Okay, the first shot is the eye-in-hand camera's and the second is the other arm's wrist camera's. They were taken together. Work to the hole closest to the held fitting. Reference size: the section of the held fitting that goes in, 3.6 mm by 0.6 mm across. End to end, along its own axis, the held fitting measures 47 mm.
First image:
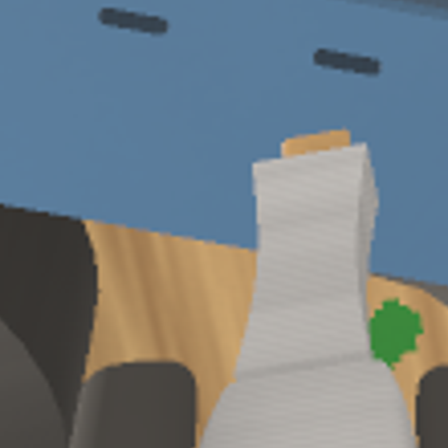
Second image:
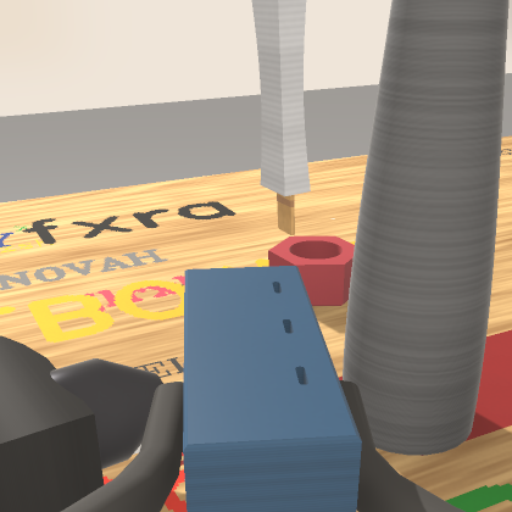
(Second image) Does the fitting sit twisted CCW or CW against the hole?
It sits twisted 23° CCW.
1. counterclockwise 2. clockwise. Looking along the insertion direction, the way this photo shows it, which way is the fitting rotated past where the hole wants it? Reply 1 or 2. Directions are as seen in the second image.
1
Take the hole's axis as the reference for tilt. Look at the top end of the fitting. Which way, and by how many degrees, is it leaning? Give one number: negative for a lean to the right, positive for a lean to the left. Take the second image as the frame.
+3°
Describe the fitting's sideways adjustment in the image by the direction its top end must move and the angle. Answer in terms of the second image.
Right, 3°
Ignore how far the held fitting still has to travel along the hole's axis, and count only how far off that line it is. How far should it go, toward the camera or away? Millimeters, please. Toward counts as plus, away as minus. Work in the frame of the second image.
+1.7 mm
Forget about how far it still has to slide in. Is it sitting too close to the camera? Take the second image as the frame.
No
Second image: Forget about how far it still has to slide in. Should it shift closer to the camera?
Yes
